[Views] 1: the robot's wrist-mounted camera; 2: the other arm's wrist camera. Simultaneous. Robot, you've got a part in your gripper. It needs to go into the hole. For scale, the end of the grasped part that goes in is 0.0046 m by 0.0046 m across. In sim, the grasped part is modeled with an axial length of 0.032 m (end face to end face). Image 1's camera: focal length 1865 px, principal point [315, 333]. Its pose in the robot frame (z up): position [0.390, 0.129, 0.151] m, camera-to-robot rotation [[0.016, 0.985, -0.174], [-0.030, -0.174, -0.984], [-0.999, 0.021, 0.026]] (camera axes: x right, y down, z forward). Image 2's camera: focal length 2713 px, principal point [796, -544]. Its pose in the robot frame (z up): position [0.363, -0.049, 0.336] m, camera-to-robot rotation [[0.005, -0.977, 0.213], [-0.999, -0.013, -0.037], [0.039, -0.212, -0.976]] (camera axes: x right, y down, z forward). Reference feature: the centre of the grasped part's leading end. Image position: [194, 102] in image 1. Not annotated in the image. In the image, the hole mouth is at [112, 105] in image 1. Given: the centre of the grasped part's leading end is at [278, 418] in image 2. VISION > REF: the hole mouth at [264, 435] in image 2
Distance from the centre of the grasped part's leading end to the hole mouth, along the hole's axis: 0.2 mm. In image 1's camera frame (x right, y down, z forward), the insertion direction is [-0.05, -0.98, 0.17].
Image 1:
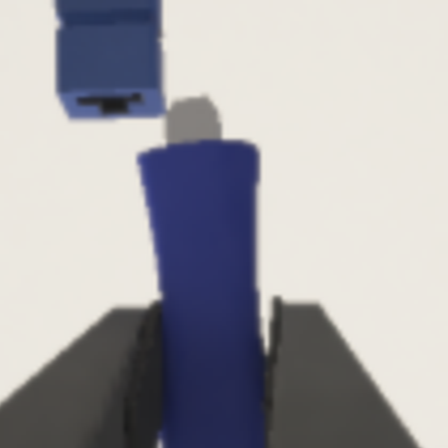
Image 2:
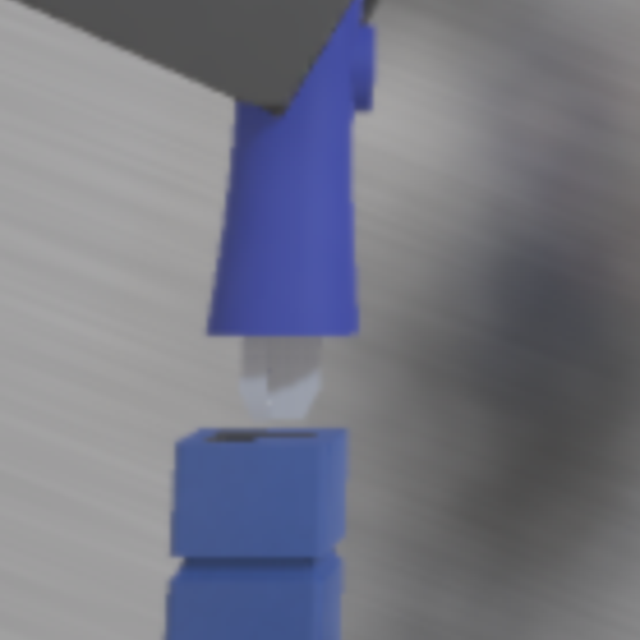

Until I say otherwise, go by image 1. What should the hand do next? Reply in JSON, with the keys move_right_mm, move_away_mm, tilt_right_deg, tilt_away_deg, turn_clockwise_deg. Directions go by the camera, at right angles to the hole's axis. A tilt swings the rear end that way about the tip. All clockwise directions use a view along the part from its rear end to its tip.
{"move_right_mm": -7.1, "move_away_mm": 1.0, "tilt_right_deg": -2, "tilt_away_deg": 0, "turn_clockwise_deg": 9}
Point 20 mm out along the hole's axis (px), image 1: [118, 330]
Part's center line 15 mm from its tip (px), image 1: [207, 270]
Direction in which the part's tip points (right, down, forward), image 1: [-0.09, -0.98, 0.18]
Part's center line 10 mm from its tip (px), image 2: [287, 243]
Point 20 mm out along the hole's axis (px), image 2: [281, 74]
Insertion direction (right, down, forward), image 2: [0.00, 0.97, -0.24]
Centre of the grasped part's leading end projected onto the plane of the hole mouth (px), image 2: [278, 422]
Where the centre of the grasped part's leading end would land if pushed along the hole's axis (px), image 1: [194, 99]
